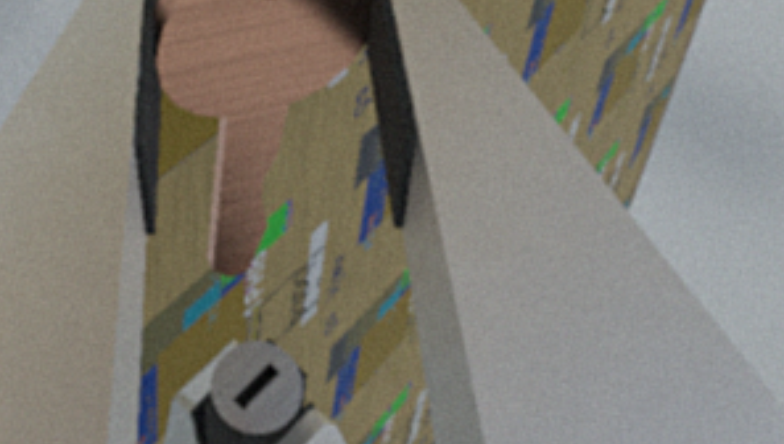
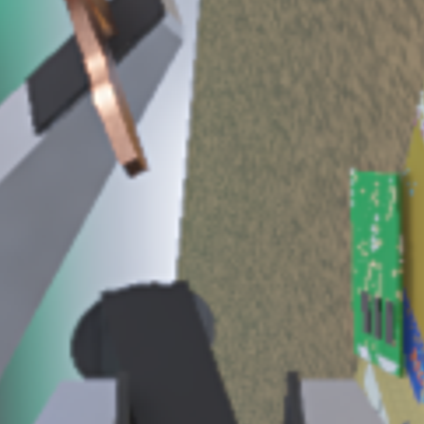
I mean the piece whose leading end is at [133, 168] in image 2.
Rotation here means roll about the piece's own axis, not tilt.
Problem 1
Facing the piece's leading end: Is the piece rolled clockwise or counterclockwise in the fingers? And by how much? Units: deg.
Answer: clockwise, 18°
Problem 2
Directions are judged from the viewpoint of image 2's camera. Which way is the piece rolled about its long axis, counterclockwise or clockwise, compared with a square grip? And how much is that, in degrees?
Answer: clockwise, 18°
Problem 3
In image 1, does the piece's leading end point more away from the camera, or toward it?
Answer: away
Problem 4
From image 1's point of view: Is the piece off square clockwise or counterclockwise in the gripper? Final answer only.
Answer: counterclockwise
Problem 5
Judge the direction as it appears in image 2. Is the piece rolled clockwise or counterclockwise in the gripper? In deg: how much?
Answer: clockwise, 18°
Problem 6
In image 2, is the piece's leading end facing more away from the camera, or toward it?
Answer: toward
